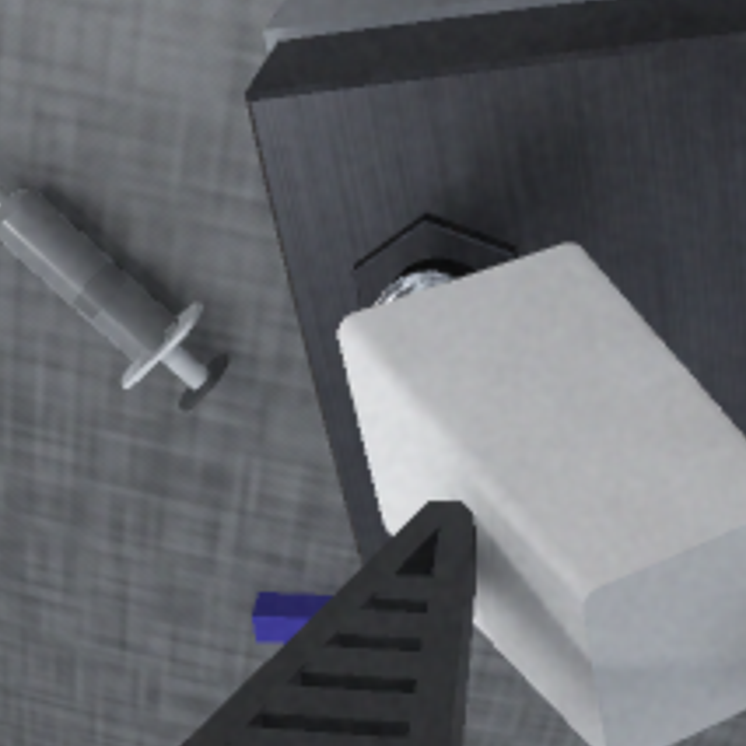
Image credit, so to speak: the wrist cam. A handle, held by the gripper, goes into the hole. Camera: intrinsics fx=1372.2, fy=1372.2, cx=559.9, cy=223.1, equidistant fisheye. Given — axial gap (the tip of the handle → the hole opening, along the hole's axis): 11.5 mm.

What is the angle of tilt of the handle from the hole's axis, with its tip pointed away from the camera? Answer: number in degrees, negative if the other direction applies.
10
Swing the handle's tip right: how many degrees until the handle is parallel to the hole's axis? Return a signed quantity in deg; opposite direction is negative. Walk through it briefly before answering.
Tip at [419, 319]
50 mm back along its center line: [570, 491]
If it were straight, that would be at [376, 538]
The difference has a component of 183.3 px right
At about 8.84 px/mm, that's 183.3 / 8.84 = 20.7 mm
Its rear end leans asin(20.7 / 50) = 24° that way, so its tip points left
Answer: 24
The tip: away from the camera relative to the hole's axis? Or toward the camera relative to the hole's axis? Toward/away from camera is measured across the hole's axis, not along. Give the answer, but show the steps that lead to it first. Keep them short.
Tip at [419, 319], hole at [440, 306]
Gap along the axis ≈ 11.5 mm
Pushed straight in, it lands at [427, 281]
Its miss has a component of 21.3 px toward the camera
Scale that way ≈ 5.75 px/mm
Offset = 21.3 / 5.75 = 3.7 mm
Answer: toward
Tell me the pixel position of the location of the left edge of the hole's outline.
[387, 296]
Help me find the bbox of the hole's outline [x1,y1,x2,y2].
[386, 258, 494, 352]
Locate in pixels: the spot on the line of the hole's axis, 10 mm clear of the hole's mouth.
[434, 339]
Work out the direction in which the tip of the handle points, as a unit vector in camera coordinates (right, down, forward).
[-0.43, -0.33, 0.84]
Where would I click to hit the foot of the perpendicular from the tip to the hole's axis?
[433, 344]
